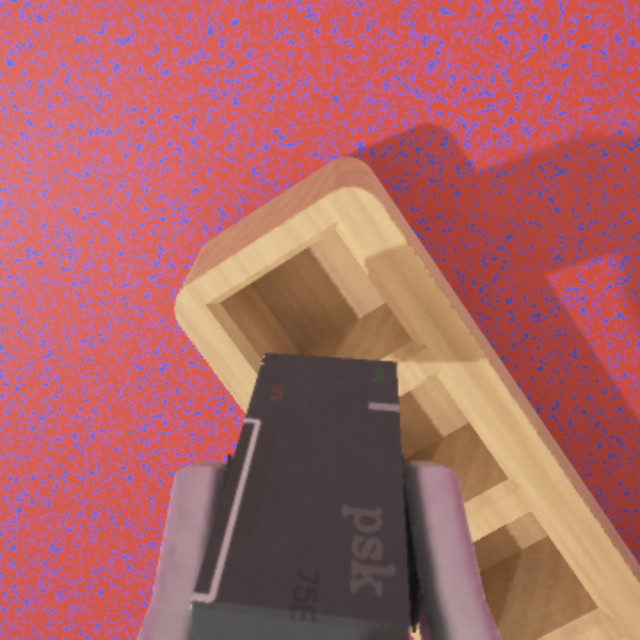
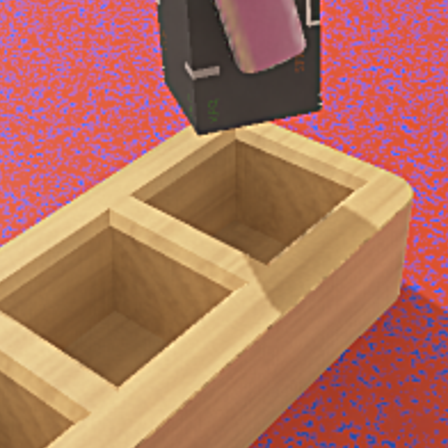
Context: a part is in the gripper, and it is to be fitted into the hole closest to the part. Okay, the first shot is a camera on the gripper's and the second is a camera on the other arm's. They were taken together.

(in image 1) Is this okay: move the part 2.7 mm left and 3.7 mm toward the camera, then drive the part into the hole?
No. Tilt the part's rear end 5° right and 3° toward the camera, pivoting on its leading end. Roll it 34° counterclockwise, as seen from its rear end. Then make that move, and guide it straight in.
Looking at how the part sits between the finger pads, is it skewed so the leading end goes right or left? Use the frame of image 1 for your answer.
right
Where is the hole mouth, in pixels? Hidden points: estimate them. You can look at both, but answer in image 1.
[316, 326]
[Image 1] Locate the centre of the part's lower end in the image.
[329, 412]
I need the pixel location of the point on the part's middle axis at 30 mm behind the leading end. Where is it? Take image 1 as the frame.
[312, 569]
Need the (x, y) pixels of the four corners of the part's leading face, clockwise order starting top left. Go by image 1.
[267, 353], [393, 362], [390, 471], [269, 460]
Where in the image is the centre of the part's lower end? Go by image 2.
[239, 97]
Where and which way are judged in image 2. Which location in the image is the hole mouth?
[250, 188]
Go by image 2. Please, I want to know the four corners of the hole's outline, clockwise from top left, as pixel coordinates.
[143, 194], [236, 131], [356, 182], [266, 256]
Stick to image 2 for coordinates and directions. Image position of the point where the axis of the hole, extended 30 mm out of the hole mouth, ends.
[254, 58]
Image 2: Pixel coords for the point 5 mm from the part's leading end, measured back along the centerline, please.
[238, 73]
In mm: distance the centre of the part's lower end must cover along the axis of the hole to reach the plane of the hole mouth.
23.6 mm
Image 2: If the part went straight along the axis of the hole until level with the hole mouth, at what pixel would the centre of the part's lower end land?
[237, 199]
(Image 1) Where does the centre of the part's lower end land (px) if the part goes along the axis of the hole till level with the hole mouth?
[328, 342]
